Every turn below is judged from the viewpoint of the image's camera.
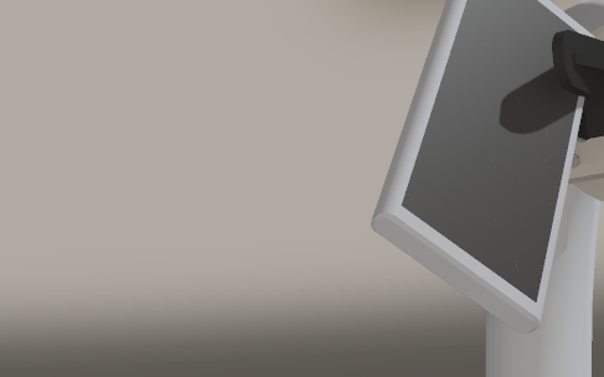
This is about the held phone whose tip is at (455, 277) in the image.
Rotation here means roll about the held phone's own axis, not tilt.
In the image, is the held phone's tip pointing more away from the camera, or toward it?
Toward
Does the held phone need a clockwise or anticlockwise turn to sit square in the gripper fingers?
Clockwise
